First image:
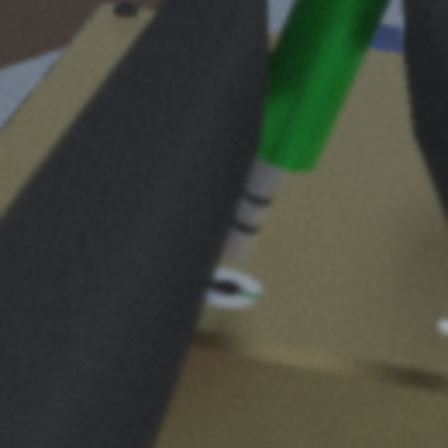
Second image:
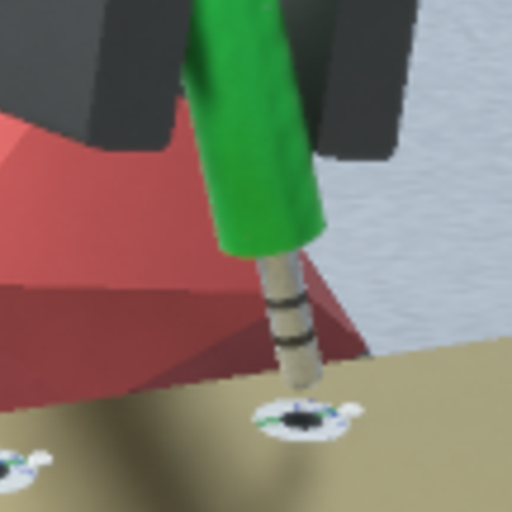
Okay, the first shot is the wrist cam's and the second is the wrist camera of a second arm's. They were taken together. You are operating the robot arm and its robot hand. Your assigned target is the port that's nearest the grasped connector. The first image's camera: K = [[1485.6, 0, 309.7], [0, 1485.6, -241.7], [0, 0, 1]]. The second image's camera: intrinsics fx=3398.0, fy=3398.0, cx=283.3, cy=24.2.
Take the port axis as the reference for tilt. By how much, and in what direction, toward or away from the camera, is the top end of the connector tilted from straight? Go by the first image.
6.7° toward the camera

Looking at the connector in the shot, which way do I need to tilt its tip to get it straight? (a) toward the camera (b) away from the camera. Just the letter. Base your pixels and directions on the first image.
a

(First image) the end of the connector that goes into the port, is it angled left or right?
left

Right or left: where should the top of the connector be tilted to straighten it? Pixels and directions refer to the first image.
left

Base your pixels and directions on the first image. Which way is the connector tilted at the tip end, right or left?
Left
